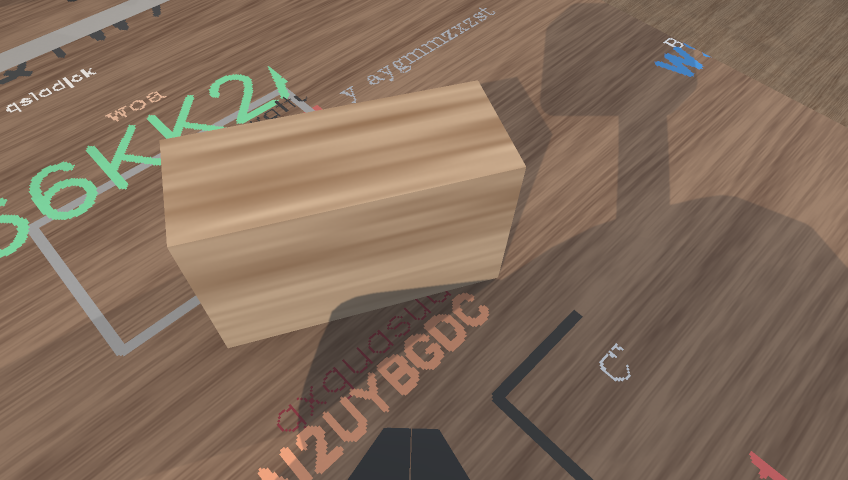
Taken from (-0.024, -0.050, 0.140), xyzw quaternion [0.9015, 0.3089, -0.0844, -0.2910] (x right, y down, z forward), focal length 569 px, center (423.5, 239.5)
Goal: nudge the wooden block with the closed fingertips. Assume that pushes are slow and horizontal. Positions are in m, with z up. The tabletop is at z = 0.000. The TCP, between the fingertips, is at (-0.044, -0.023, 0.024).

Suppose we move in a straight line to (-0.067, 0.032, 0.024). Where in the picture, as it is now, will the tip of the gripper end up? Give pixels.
(469, 210)

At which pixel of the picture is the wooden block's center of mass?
(350, 217)

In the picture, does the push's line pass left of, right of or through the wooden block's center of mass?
Right of it

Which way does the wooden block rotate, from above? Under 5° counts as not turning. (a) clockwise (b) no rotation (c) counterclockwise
c

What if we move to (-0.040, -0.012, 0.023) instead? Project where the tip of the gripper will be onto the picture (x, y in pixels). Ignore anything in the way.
(457, 405)

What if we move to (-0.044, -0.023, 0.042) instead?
(412, 406)
